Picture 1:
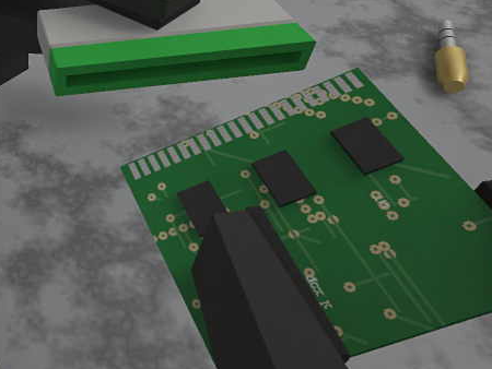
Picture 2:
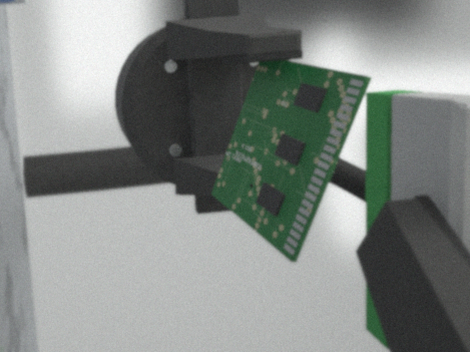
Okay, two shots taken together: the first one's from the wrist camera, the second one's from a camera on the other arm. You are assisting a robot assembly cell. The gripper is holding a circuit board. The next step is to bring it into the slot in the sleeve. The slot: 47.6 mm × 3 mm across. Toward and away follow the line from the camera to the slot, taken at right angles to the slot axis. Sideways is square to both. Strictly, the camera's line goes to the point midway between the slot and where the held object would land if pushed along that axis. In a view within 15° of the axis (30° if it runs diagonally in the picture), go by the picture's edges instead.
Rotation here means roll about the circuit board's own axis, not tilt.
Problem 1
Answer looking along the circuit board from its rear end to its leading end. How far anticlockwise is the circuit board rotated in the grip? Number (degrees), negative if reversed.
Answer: 20
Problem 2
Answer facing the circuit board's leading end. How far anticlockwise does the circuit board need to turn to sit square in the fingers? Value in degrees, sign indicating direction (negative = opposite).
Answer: 20
